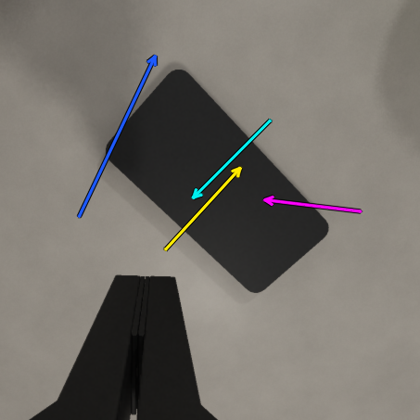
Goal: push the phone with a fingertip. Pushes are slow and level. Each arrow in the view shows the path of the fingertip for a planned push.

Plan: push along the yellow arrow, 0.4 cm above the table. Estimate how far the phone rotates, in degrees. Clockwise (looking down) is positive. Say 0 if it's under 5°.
0
